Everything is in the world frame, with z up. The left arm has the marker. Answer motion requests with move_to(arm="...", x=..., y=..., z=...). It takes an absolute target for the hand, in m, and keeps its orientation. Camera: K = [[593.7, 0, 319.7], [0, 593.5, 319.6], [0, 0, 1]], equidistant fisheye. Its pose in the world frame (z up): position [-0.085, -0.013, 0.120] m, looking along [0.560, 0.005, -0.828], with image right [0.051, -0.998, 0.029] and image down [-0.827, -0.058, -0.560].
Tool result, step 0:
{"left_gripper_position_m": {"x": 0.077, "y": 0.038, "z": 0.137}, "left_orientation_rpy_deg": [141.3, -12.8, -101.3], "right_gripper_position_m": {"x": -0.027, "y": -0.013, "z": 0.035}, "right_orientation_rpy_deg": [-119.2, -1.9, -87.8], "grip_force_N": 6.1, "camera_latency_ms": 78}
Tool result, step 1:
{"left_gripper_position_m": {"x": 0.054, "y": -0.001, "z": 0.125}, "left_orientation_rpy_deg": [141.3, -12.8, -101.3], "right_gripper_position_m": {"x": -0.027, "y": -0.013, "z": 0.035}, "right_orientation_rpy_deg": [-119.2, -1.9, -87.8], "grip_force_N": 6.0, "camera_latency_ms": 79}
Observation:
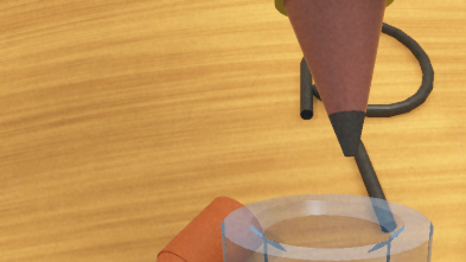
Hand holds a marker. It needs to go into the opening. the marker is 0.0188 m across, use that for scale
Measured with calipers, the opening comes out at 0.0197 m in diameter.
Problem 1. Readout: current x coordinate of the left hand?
0.054 m

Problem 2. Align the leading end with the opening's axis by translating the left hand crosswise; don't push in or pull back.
move_to(arm="left", x=0.054, y=0.002, z=0.125)
